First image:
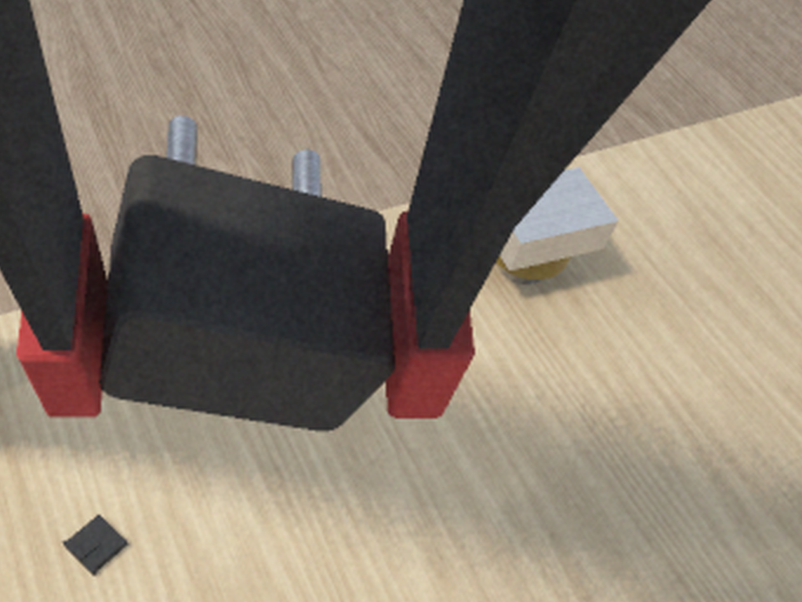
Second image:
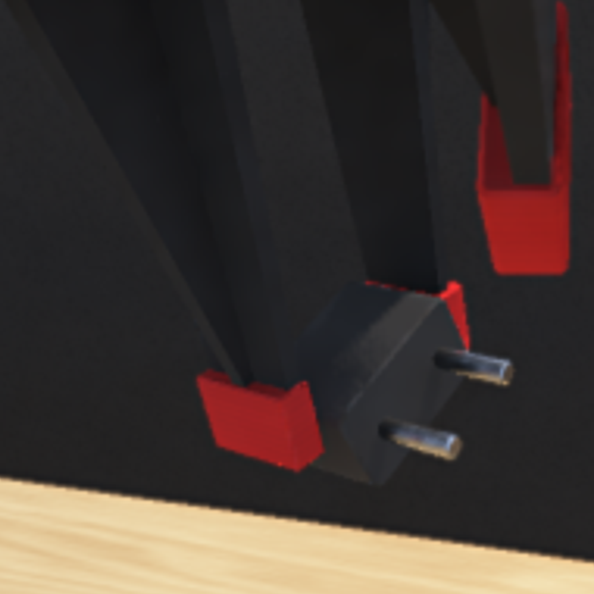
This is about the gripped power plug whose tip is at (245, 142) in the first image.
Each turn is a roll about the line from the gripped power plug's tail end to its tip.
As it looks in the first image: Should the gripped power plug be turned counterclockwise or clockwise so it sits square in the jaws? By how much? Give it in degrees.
18° counterclockwise

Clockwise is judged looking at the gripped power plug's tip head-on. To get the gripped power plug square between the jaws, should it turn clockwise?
yes

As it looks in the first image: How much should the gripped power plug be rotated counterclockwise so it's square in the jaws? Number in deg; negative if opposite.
18
